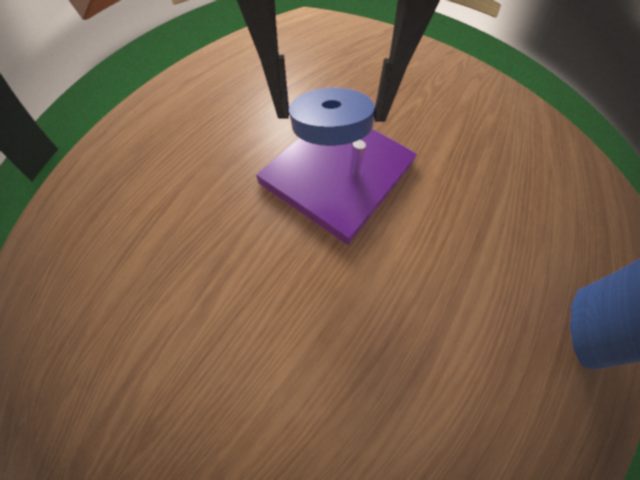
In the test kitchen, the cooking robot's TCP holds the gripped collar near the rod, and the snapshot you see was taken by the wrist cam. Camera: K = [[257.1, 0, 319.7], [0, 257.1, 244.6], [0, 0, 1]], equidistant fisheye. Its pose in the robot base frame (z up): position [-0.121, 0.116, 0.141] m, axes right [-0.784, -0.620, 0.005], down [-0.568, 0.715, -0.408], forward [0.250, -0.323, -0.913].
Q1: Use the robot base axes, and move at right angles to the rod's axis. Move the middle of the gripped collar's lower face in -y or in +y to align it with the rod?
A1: -y
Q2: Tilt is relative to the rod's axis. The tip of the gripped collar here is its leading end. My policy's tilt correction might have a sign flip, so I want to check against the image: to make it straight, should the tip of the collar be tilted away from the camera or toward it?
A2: The tip should be tilted away from the camera.
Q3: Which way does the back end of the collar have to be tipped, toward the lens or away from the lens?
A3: Toward the lens
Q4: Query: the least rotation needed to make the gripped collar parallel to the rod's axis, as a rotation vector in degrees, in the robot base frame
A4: [-3, -8, 0]
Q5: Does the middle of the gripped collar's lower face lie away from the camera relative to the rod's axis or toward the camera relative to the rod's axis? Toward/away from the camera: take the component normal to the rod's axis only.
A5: Toward
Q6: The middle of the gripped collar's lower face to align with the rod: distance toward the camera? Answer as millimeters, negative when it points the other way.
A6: -15
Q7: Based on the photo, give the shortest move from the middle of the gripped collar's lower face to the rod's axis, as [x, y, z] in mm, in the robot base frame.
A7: [-5.7, -20.4, 0.0]
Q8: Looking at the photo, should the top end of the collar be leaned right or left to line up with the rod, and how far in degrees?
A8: Right, 5°
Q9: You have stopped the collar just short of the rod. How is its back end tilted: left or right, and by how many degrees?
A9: Left, 5°
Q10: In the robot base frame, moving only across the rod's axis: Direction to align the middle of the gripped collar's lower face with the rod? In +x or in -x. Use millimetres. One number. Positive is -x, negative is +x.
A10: 6
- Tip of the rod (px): [359, 144]
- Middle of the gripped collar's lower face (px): [332, 122]
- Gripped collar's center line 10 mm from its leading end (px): [331, 104]
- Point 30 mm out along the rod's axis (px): [366, 102]
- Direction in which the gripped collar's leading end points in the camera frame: [0.07, 0.51, 0.86]
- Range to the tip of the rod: 15.4 cm
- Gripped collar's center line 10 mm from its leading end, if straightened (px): [333, 105]
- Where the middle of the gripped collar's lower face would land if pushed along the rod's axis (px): [330, 158]
